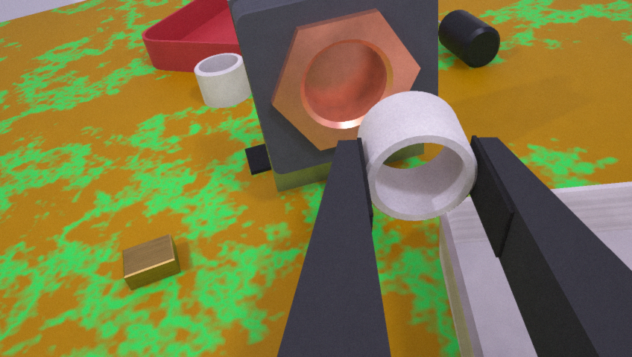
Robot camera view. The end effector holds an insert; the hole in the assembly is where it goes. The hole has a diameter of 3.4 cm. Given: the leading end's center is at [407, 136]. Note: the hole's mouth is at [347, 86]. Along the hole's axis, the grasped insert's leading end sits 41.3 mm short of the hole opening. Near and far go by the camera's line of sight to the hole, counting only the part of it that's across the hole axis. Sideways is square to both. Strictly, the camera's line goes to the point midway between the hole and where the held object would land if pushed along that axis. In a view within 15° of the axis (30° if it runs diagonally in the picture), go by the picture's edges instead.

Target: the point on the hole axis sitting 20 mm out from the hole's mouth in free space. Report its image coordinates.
[362, 109]
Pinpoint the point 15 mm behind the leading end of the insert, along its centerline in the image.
[415, 162]
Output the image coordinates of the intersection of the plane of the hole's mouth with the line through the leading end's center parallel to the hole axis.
[369, 84]
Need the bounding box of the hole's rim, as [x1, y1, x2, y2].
[305, 44, 388, 124]
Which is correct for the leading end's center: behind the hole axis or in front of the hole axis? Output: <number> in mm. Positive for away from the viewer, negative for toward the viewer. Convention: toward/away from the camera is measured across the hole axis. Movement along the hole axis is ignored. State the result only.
5.2
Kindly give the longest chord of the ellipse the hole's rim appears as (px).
87
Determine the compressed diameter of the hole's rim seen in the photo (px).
75
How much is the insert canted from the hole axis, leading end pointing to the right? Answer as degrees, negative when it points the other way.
11
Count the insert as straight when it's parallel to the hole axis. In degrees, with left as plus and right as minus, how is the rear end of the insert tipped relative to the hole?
+11°
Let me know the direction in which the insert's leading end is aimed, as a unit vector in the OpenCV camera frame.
[-0.01, -0.61, 0.80]
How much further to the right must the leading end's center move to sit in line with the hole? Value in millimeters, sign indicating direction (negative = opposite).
-7.5
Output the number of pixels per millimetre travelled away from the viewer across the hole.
2.2
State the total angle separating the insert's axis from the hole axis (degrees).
12
